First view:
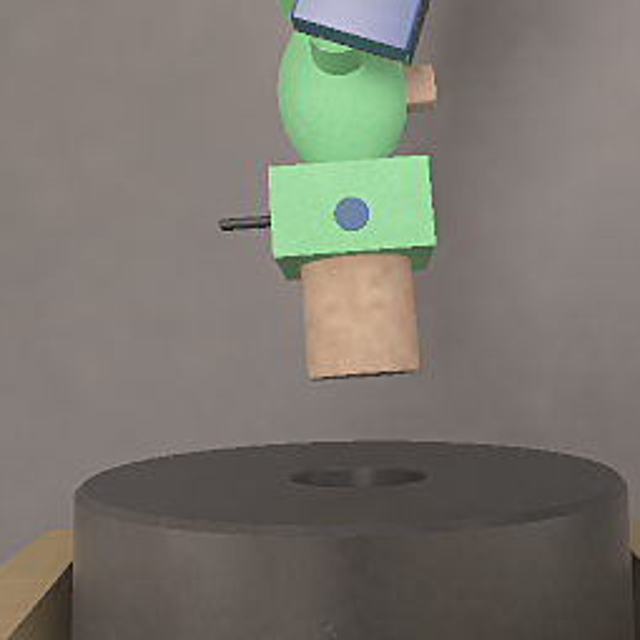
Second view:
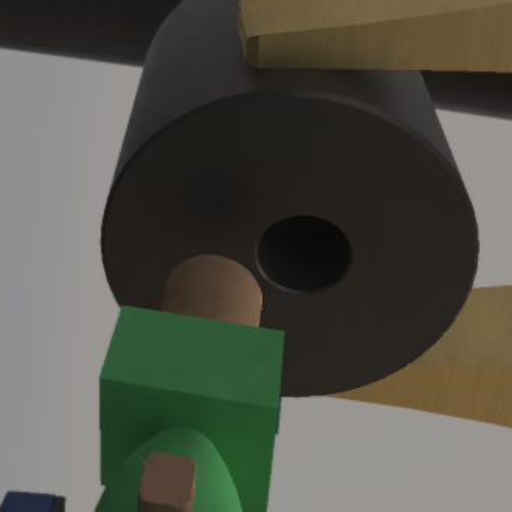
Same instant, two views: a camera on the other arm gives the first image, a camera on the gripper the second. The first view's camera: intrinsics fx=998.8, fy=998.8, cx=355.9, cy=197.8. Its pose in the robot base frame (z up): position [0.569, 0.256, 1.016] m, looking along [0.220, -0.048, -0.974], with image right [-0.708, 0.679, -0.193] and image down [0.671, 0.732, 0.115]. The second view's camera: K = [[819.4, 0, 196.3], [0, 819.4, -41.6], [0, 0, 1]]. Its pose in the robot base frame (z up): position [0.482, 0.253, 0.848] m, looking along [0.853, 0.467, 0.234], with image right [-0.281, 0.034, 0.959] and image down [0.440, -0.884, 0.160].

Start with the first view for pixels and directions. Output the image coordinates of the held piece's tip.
[364, 375]

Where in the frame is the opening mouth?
[358, 475]

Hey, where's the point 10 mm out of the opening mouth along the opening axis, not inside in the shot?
[357, 389]

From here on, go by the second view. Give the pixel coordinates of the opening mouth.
[303, 255]

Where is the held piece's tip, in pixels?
[214, 290]

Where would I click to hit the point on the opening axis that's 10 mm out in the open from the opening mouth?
[306, 298]

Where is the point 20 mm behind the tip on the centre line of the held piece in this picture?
[193, 403]

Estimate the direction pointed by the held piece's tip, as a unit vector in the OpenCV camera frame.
[0.16, -0.39, 0.91]

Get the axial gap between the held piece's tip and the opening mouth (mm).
10.8

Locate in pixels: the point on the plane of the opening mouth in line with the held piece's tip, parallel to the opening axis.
[217, 244]

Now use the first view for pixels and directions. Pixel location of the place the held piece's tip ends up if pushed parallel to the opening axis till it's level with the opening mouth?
[365, 458]

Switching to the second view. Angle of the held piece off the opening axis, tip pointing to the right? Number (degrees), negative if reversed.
5

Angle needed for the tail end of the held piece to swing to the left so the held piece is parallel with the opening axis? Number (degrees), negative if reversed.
-5

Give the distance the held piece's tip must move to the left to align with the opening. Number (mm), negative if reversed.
-14.5

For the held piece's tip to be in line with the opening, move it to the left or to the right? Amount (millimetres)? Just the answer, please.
14.5 mm right

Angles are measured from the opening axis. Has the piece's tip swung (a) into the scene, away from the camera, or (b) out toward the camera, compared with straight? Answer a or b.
b

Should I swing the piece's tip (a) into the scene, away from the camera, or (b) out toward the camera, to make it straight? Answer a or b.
a

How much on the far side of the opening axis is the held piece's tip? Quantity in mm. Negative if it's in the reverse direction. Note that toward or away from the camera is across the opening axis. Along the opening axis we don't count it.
-1.9

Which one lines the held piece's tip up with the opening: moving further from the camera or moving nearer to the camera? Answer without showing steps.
further

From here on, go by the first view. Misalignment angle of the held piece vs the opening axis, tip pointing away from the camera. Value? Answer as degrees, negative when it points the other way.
-5
